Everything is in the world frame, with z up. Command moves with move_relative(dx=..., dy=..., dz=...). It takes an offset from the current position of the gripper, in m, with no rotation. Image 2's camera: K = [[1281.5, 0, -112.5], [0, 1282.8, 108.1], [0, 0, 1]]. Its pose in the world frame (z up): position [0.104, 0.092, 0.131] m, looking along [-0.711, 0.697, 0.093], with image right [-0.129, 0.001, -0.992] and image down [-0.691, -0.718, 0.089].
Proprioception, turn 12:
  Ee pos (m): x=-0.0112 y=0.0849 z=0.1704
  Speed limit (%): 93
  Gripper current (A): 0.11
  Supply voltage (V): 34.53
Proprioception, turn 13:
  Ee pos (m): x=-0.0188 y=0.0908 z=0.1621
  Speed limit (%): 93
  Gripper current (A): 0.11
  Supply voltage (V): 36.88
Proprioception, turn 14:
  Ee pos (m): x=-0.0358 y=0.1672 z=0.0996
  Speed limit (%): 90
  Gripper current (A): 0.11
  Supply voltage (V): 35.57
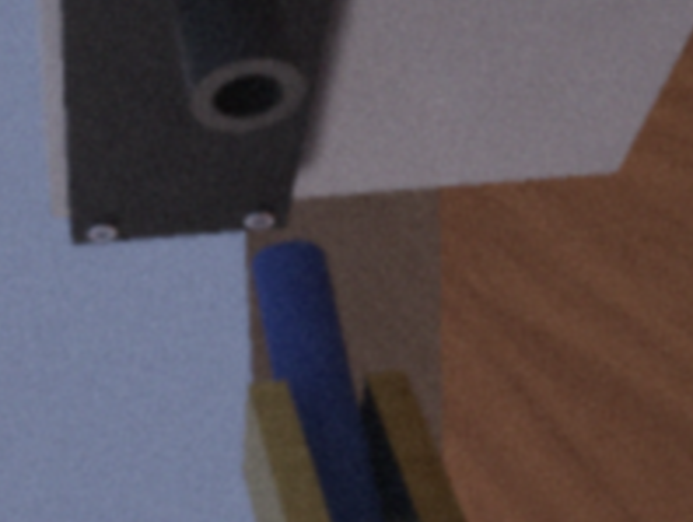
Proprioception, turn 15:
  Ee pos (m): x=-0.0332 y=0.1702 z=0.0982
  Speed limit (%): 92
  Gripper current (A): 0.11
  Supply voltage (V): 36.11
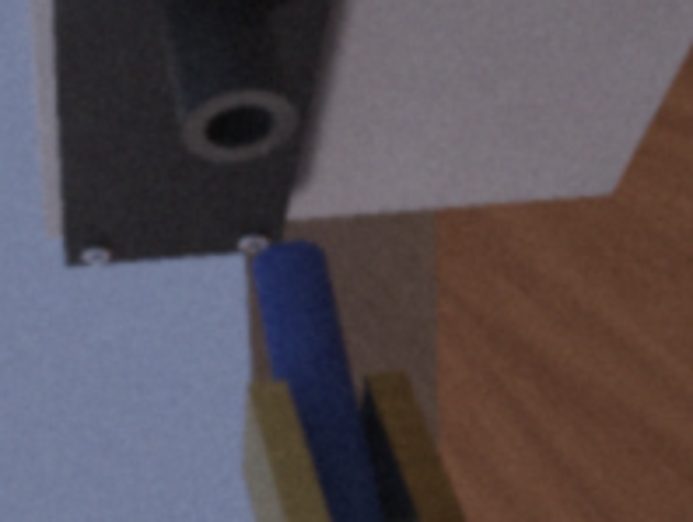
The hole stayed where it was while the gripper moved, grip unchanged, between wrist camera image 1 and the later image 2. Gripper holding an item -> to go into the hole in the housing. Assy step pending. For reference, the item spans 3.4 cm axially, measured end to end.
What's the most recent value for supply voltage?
36.11 V

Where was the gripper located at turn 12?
x=-0.0112 y=0.0849 z=0.1704

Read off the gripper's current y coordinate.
0.1702

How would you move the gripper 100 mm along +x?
move_relative(dx=0.1000, dy=0.0000, dz=0.0000)
